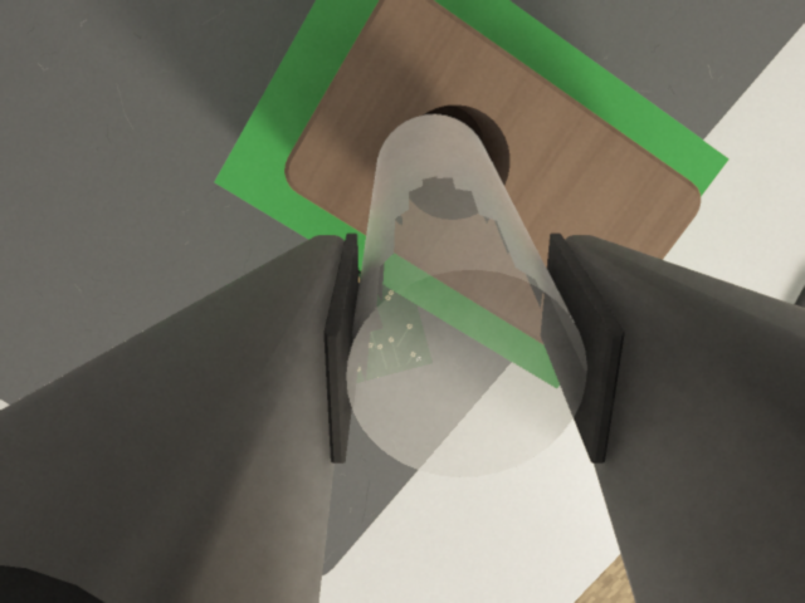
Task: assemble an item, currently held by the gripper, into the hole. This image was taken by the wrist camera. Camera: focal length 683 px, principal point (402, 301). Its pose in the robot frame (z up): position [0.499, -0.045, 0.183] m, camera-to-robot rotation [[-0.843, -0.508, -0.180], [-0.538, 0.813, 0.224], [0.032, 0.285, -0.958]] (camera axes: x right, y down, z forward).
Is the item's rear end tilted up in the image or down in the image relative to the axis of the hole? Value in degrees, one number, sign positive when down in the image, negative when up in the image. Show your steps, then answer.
Tip at (432, 170)
50 mm back along its center line: (449, 276)
If it were straight, that would be at (465, 215)
The difference has a component of 61.1 px down in the image
At about 8.74 px/mm, that's 61.1 / 8.74 = 7.0 mm
Its rear end leans asin(7.0 / 50) = 8° that way, so its tip points up in the image
Answer: 8
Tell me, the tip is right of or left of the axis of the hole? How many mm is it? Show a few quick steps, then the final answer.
Tip at (432, 170), hole at (453, 163)
Gap along the axis ≈ 8.0 mm
Pushed straight in, it lands at (429, 166)
Its miss has a component of 24.8 px left
Scale that way ≈ 5.2 px/mm
Offset = 24.8 / 5.2 = 4.8 mm
Answer: Left, 4.8 mm
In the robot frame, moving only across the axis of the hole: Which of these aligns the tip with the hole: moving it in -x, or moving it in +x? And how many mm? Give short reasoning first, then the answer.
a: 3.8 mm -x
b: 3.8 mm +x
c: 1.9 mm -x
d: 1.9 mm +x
Move right ≈ 4.8 mm, along [-0.84, -0.54, 0.00]
Move down in the image ≈ -0.5 mm, along [-0.54, 0.84, 0.00]
x: 4.8 × -0.84 + -0.5 × -0.54 = -3.8 mm
Answer: a
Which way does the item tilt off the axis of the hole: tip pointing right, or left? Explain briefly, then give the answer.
Tip at (432, 170)
50 mm back along its center line: (449, 276)
If it were straight, that would be at (465, 215)
The difference has a component of 14.2 px left
At about 8.89 px/mm, that's 14.2 / 8.89 = 1.6 mm
Its rear end leans asin(1.6 / 50) = 2° that way, so its tip points right
Answer: Right
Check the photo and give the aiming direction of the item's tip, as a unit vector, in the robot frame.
[0.05, -0.14, -0.99]
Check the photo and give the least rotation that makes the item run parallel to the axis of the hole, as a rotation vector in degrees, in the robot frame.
[8, 3, 0]
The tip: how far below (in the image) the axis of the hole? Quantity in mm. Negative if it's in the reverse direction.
0.5
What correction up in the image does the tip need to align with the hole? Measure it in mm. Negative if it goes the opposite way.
0.5
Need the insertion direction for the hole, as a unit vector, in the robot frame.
[0.00, 0.00, -1.00]
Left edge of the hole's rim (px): (397, 163)
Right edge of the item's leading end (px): (481, 170)
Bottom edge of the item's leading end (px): (431, 218)
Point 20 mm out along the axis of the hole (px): (466, 174)
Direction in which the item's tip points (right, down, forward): [0.00, -0.42, 0.91]
